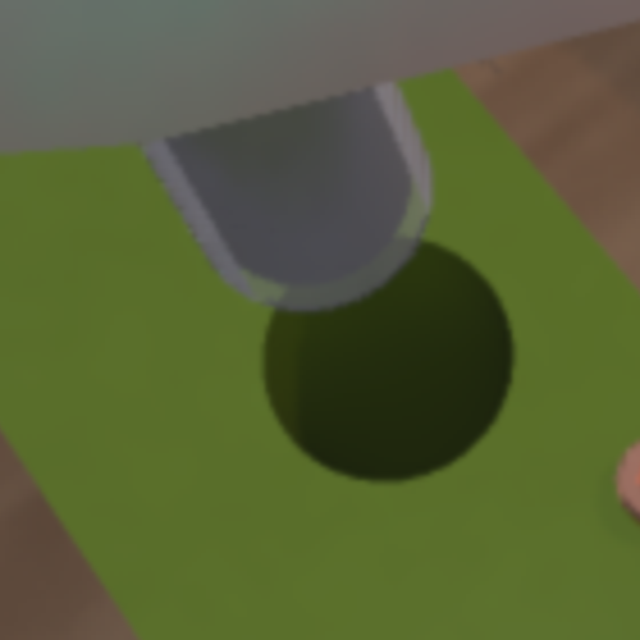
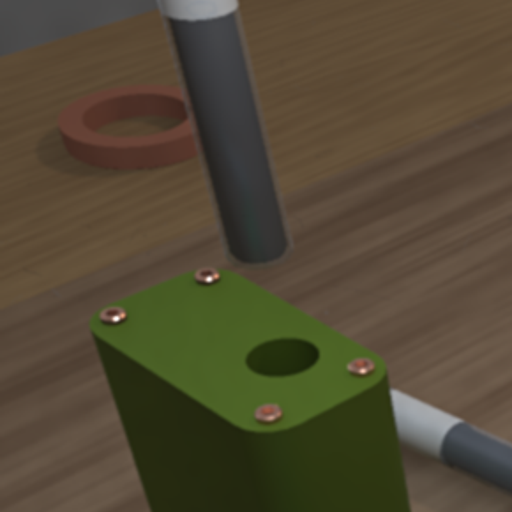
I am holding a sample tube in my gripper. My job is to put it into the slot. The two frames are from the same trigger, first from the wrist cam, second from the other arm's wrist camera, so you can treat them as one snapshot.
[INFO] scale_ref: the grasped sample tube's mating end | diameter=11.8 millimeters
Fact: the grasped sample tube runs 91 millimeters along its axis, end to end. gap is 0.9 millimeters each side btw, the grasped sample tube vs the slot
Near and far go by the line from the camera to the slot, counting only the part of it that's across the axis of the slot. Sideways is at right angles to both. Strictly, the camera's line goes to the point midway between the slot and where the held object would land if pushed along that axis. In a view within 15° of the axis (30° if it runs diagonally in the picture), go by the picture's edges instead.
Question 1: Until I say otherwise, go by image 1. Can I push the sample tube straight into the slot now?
Yes. It's lined up and straight, so guide it straight in.
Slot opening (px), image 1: x=386, y=356
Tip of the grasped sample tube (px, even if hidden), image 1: x=314, y=201
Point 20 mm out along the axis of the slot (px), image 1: x=318, y=219
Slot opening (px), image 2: x=282, y=357
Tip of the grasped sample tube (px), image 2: x=260, y=255
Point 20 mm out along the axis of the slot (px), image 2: x=261, y=265
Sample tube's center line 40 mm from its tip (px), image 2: x=206, y=36
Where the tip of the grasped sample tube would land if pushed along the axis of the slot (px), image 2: x=283, y=356
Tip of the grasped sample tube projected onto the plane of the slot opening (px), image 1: x=389, y=353
